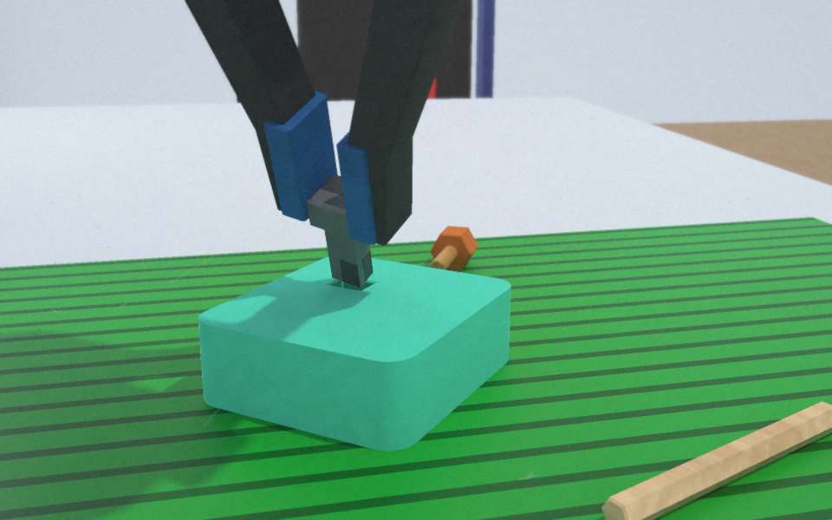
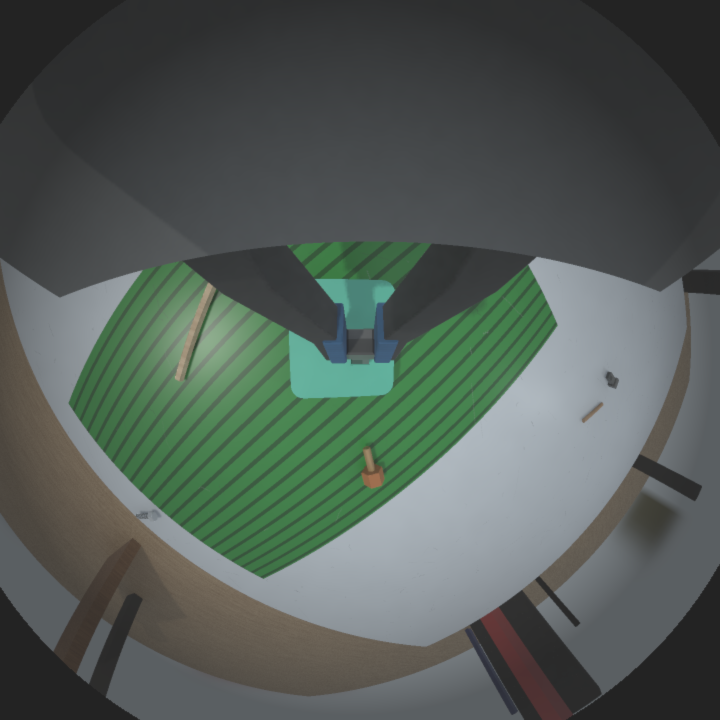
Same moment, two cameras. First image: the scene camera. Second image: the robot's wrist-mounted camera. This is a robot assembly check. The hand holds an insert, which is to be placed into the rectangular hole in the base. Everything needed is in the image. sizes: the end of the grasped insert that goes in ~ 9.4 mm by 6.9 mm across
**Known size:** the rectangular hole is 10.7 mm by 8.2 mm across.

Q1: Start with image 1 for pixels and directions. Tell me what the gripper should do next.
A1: Swing the insert's back end 5 degrees right and 27 degrees away from the camera, pivoting on its tip. Then push it straight in.
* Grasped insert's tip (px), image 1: (352, 274)
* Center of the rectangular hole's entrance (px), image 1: (351, 283)
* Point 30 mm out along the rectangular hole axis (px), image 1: (349, 179)
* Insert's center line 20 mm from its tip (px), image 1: (345, 221)
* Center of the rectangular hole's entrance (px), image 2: (360, 357)
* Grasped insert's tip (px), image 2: (360, 358)
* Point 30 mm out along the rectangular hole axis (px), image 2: (371, 367)
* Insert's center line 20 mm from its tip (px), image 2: (360, 347)
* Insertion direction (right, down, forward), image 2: [-0.15, -0.15, 0.98]
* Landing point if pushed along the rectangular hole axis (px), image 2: (359, 357)
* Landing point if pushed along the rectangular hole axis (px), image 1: (352, 283)
